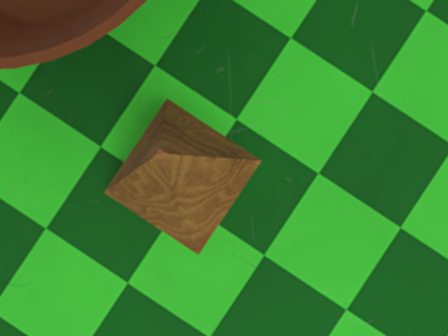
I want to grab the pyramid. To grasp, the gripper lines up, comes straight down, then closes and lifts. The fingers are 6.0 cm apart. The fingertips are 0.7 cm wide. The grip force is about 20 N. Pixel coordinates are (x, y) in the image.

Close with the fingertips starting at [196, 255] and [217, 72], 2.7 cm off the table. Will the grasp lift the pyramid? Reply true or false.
false
